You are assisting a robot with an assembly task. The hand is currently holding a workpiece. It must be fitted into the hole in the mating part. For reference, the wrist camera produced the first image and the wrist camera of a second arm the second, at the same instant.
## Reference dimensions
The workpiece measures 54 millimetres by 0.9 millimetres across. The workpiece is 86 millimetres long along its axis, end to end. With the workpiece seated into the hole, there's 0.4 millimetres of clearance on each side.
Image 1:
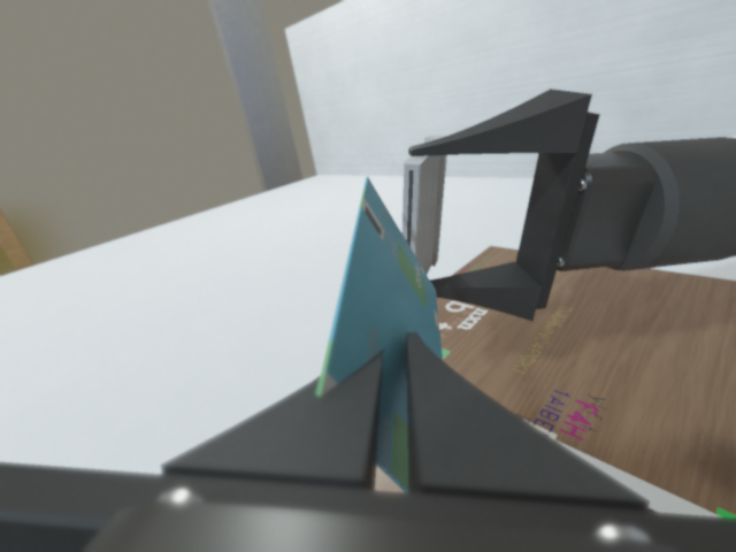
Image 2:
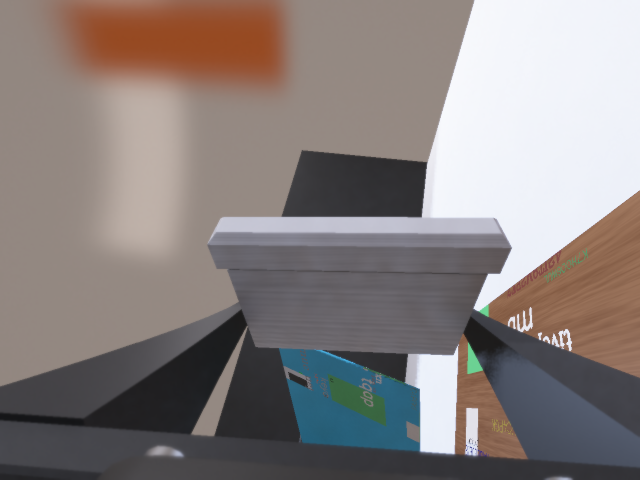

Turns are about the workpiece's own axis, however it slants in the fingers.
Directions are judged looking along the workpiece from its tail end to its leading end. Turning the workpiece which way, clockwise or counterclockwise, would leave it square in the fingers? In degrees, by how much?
clockwise, 29°
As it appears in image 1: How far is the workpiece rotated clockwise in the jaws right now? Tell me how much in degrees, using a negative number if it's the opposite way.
-29
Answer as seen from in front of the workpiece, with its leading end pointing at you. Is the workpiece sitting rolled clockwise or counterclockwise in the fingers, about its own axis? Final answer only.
clockwise
